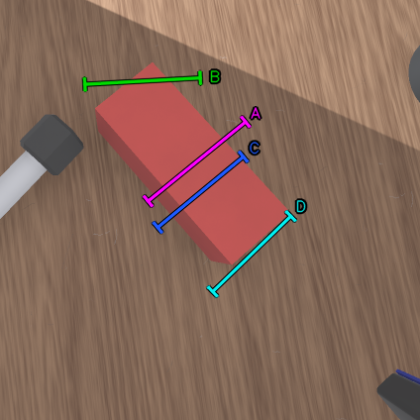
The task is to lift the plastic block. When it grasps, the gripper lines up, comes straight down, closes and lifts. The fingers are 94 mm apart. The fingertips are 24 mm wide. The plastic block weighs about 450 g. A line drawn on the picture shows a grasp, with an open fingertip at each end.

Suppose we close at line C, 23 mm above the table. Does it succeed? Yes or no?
Yes
